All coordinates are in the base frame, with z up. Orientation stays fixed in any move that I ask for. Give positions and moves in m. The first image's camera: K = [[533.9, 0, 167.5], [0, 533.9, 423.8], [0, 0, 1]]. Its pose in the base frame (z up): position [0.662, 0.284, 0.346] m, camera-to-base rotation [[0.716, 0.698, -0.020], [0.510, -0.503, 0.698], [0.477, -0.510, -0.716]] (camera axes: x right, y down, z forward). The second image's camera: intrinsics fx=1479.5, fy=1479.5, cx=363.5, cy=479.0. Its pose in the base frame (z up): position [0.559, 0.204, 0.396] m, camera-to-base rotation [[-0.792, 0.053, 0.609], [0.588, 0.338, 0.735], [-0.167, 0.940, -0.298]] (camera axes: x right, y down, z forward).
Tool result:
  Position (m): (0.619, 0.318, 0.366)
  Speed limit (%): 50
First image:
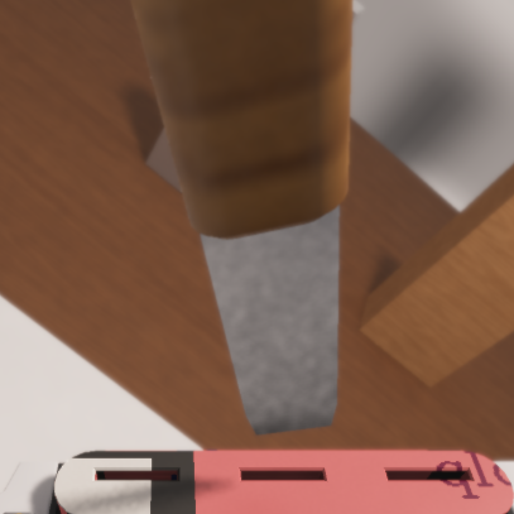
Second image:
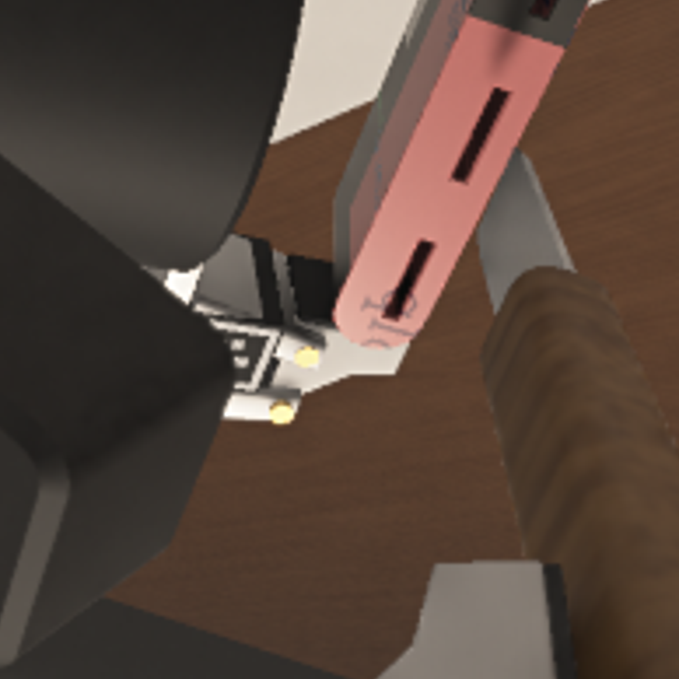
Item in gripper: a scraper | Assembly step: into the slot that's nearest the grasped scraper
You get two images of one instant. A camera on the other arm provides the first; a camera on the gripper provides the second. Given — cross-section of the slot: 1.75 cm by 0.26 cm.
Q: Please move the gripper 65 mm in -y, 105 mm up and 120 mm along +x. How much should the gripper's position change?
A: (0.120, -0.065, 0.105)
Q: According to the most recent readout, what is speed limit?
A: 50%
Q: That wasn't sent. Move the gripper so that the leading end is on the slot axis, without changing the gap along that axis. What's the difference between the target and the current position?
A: (0.001, -0.002, 0.000)
